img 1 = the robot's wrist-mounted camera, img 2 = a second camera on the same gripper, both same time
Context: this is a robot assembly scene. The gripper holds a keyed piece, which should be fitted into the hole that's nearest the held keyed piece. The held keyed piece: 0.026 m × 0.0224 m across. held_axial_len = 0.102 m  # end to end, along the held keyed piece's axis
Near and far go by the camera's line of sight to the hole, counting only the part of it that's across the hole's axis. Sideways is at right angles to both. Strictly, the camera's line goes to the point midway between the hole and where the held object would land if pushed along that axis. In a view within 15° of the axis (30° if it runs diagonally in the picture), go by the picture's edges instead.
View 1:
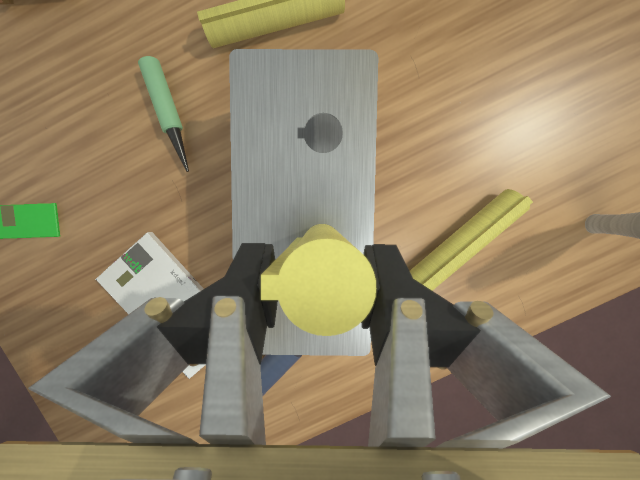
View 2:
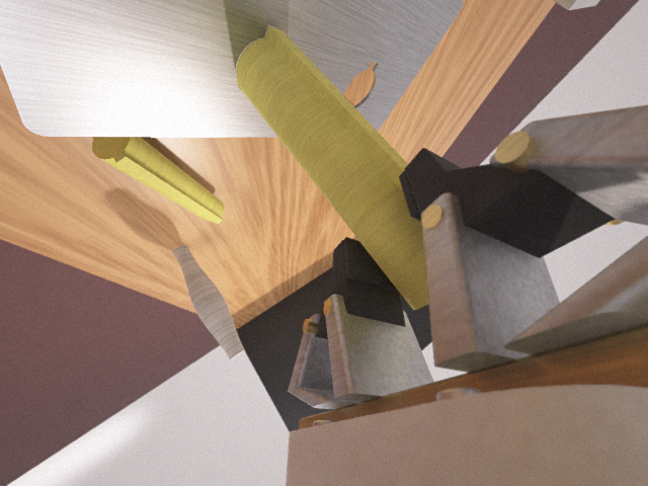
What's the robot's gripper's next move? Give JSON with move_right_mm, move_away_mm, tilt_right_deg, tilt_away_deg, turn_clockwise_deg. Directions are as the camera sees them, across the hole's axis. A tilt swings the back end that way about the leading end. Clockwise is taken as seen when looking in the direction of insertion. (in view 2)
{"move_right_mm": -0.1, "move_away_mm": -0.1, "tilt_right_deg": 0, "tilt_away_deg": 0, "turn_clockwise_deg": 0}

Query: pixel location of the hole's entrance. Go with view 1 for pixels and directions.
(322, 242)

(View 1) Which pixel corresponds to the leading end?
(321, 242)

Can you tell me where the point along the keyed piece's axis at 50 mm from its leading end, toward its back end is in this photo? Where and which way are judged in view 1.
(323, 254)

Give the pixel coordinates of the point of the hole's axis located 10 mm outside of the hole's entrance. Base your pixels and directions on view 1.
(322, 244)

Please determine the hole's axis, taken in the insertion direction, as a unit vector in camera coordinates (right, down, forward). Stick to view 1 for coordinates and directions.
[0.01, -0.09, 1.00]

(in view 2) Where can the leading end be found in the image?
(263, 70)

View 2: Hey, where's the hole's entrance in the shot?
(262, 70)

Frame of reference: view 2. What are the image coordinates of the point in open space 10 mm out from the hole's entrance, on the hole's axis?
(276, 86)

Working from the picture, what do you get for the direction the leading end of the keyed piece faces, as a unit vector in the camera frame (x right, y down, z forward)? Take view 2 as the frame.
[-0.57, -0.78, 0.27]

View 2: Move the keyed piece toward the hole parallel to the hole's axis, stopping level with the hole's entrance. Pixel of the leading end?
(262, 70)

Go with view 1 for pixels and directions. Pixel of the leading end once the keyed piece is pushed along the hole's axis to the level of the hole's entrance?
(321, 242)
